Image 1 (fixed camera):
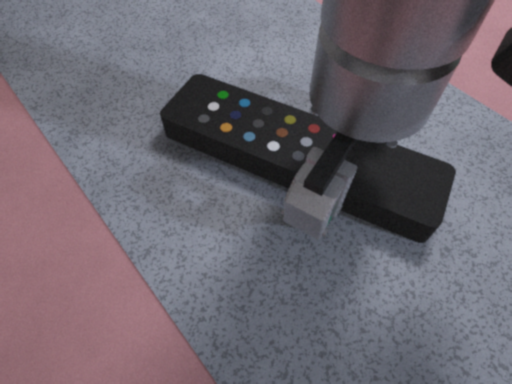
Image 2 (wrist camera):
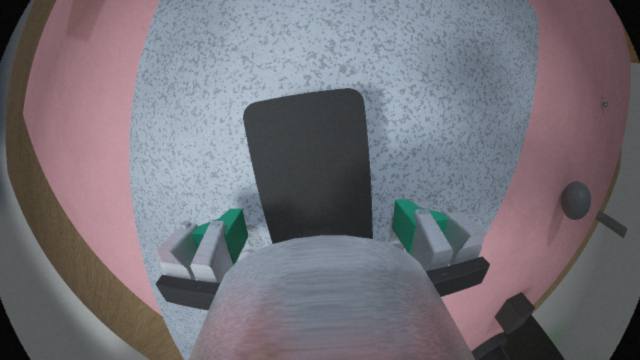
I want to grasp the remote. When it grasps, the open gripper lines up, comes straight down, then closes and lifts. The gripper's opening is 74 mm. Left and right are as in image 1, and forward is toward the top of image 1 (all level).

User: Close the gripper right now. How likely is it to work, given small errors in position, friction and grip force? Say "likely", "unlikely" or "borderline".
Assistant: likely
